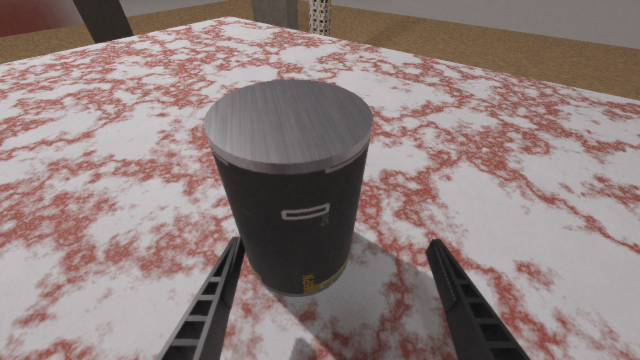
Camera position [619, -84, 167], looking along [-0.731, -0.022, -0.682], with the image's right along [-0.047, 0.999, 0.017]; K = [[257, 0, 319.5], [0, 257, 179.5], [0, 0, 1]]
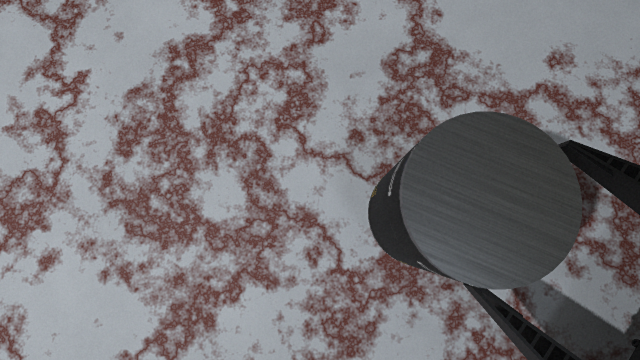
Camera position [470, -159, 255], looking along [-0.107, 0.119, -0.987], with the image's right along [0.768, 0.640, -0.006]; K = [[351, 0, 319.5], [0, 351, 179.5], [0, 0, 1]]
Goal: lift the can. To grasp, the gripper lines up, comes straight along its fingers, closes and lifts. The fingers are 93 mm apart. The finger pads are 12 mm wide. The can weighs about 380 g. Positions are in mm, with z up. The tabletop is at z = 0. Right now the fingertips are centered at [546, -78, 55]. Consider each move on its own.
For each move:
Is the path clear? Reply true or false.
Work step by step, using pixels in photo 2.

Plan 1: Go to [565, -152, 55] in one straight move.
Path of the gripper's tip: [516, 211] to [466, 341]
Height above the table: 55 mm to 55 mm
Nothing is in the way.
Answer: true

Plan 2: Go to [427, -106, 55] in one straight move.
Path of the gripper's tip: [516, 211] to [323, 120]
Height above the table: 55 mm to 55 mm
After 7 mm, a finger hits the can at [462, 274].
Answer: false

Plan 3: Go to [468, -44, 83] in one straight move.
Path of the gripper's tip: [516, 211] to [460, 62]
Height above the table: 55 mm to 83 mm
After 6 mm, a finger hits the can at [463, 270].
Answer: false
